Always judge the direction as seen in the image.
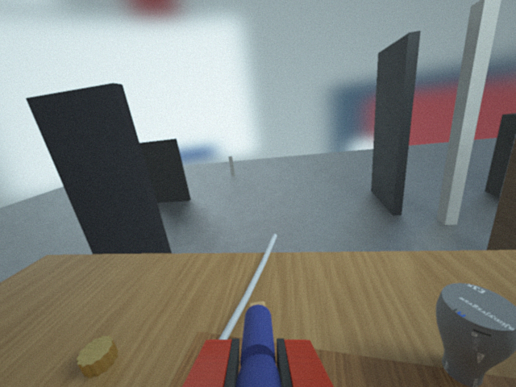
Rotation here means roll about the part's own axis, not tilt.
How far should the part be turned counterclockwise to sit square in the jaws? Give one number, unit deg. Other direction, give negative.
-9

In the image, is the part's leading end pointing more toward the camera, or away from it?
away

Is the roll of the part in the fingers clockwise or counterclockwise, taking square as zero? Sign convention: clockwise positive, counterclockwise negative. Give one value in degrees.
-9
